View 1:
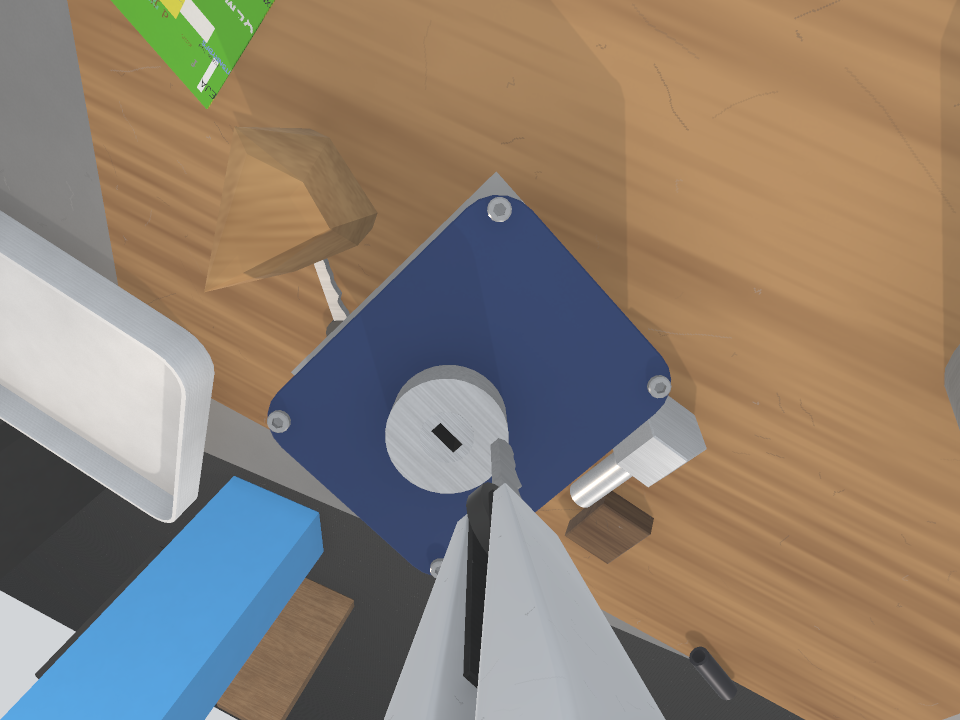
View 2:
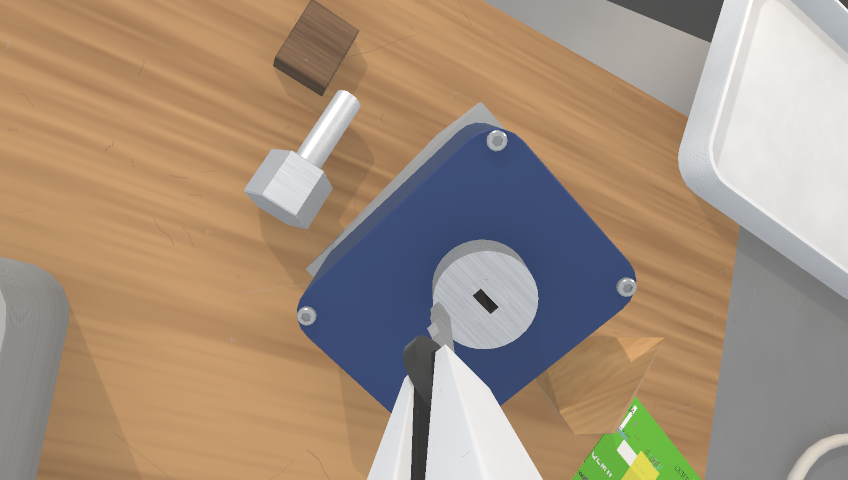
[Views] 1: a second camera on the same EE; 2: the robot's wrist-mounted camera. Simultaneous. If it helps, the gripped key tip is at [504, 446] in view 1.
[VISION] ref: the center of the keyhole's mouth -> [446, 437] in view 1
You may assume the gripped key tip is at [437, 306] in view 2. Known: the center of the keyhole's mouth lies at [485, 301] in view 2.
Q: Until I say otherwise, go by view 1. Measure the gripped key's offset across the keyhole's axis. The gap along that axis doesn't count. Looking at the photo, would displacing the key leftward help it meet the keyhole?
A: Yes
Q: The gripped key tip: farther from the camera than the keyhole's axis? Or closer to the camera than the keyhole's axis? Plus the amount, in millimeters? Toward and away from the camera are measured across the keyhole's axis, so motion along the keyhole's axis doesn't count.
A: 0.0 mm
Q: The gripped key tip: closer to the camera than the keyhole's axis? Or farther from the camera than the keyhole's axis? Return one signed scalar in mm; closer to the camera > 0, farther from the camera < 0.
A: 0.0
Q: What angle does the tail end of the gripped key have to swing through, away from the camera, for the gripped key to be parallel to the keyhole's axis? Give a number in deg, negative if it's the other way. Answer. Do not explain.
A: 0
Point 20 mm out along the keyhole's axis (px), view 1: [441, 476]
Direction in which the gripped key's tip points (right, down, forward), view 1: [0.00, -0.26, 0.96]
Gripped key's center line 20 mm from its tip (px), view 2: [440, 340]
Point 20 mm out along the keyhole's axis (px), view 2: [495, 333]
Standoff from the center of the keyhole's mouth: 4.4 mm
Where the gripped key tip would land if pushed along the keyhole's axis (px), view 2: [437, 300]
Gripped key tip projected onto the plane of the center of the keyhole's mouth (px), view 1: [503, 438]
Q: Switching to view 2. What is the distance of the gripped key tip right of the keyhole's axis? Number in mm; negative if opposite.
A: -13.0
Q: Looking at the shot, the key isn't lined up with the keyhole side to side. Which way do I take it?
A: Right
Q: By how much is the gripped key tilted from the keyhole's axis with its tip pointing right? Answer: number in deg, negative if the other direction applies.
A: 0
